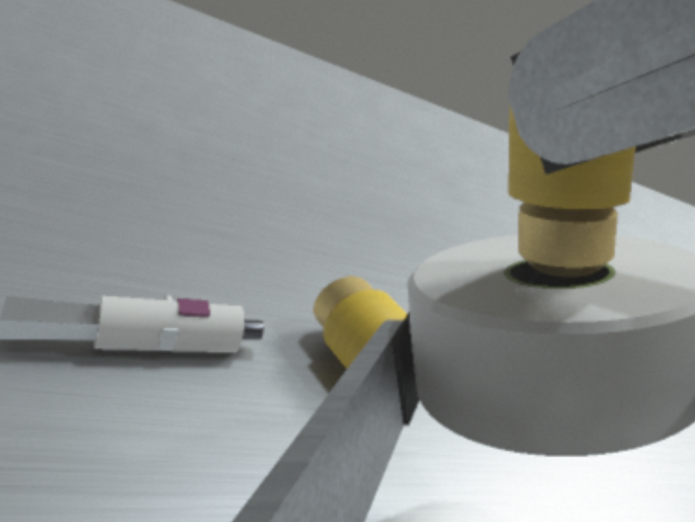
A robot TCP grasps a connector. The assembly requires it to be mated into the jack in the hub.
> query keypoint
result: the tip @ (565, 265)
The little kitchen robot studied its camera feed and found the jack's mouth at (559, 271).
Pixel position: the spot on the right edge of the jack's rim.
(609, 271)
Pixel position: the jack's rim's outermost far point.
(559, 257)
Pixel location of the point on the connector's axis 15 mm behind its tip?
(569, 189)
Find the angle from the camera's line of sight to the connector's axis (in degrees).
71.5°
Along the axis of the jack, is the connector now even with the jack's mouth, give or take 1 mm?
yes
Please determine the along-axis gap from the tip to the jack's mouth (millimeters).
0.5 mm
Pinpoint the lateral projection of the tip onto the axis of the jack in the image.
(559, 268)
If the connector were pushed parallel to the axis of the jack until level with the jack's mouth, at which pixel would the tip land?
(565, 267)
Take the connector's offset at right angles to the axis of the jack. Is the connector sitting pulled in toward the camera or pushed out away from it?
Pushed out away from the camera, 2.2 mm.
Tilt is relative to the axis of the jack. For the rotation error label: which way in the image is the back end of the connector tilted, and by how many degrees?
Right, 3.0°
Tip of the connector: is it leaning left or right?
Left.
